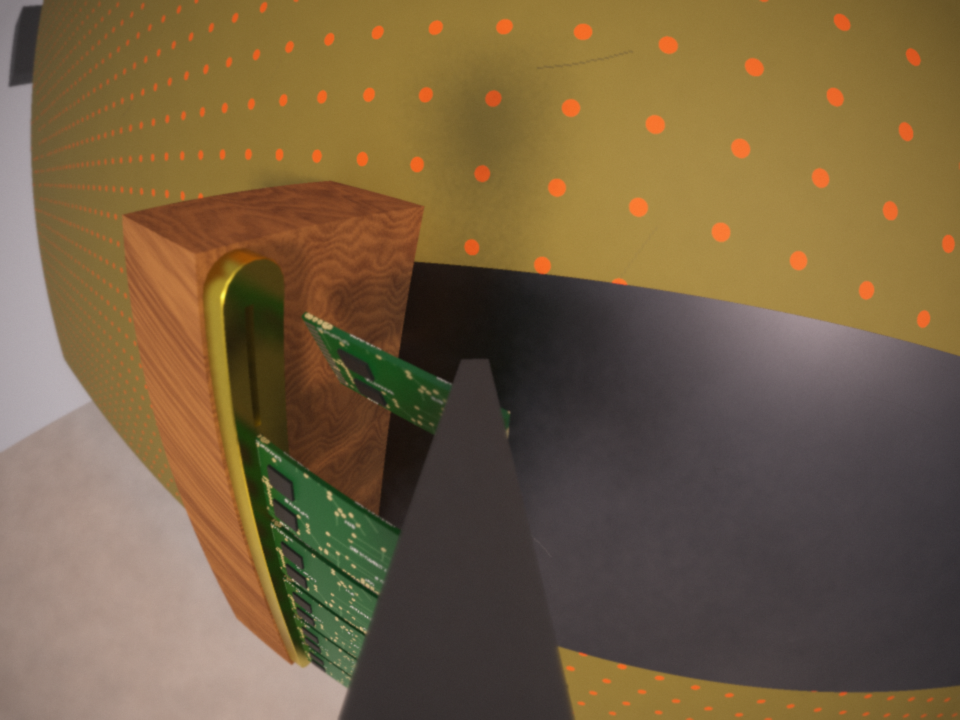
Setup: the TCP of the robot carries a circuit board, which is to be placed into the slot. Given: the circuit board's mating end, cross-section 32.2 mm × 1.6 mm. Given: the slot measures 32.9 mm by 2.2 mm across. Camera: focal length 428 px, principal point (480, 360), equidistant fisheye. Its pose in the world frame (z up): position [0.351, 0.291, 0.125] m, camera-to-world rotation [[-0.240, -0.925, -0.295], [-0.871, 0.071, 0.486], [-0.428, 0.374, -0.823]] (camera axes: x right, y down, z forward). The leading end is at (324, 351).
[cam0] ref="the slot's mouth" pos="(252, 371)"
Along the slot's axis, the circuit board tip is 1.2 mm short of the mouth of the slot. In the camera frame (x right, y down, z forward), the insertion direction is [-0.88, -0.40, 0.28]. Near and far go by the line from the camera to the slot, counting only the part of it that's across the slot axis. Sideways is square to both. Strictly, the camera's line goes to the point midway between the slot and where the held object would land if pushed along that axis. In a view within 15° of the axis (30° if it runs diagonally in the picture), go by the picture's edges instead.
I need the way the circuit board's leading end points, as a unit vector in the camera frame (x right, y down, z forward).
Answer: [-0.88, -0.40, 0.28]
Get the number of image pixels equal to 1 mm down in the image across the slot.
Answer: 4.4
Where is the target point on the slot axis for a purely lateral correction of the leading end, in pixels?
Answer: (255, 373)
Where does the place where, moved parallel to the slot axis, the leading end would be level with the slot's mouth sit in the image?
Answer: (320, 349)
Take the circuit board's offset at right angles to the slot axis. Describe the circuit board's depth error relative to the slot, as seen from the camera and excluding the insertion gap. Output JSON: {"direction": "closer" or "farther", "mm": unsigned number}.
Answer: {"direction": "farther", "mm": 19}
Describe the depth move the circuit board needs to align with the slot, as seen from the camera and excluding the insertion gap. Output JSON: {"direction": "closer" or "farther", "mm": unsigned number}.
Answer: {"direction": "closer", "mm": 19}
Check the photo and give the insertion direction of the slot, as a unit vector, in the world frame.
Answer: [0.50, 0.87, 0.00]
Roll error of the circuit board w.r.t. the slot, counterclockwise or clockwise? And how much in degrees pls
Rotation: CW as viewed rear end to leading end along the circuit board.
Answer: Counterclockwise, 31 degrees
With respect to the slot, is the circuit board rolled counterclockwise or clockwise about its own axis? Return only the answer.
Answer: Counterclockwise
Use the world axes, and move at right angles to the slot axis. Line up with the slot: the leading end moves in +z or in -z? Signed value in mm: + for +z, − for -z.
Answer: 23
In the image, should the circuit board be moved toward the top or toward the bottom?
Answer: Bottom
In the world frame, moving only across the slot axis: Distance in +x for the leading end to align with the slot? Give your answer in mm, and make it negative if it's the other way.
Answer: 3
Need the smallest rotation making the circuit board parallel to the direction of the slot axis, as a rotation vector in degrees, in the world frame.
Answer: [0, 0, 0]
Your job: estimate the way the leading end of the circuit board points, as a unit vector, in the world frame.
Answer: [0.50, 0.87, 0.00]
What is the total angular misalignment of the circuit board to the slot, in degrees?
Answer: 0 degrees
